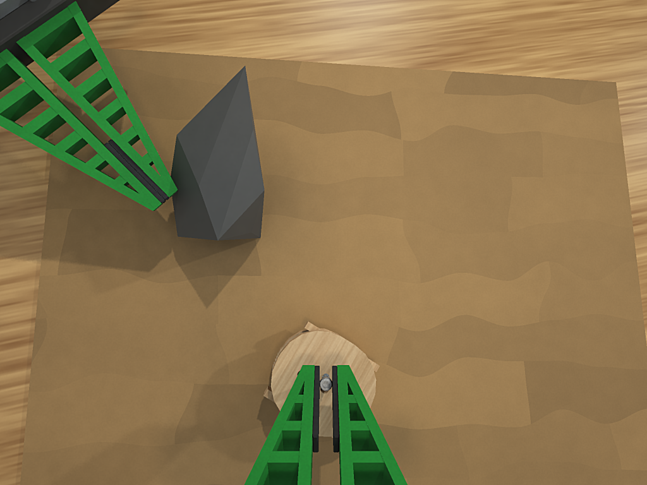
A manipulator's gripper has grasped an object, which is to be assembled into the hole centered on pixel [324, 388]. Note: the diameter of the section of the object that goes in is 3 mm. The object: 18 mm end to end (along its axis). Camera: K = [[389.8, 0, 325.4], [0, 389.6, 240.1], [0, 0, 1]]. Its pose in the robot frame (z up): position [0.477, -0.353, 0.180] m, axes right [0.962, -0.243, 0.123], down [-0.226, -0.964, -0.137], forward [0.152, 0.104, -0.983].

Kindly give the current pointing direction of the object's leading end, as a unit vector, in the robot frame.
[0.10, -0.09, -0.99]

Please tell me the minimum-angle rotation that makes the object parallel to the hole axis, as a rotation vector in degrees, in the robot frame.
[5, 6, 0]

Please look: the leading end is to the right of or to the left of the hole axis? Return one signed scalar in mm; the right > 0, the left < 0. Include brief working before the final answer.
Leading end at [325, 377], hole at [324, 388]
Gap along the axis ≈ 0.3 mm
Pushed straight in, it lands at [325, 377]
Its miss has a component of 1.0 px to the right
Scale that way ≈ 2.44 px/mm
Offset = 1.0 / 2.44 = 0.4 mm
Answer: +0.4

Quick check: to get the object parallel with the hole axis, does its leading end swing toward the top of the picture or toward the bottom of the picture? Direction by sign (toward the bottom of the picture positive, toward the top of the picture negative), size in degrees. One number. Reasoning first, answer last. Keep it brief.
Leading end at [325, 377]
10 mm back along its center line: [325, 381]
If it were straight, that would be at [329, 382]
The difference has a component of 1.6 px toward the top of the picture
At about 2.72 px/mm, that's 1.6 / 2.72 = 0.6 mm
Its tail end leans asin(0.6 / 10) = 3° that way, so its leading end points toward the bottom of the picture
Answer: -3

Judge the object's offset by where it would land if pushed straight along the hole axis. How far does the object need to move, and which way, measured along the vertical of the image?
4.7 mm toward the bottom

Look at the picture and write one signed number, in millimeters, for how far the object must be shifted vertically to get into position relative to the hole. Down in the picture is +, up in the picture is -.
+4.7 mm

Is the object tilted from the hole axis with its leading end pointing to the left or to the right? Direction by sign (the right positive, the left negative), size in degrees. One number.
+7

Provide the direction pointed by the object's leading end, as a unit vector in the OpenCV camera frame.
[0.00, 0.20, 0.98]

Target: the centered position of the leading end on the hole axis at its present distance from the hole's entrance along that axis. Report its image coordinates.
[324, 389]
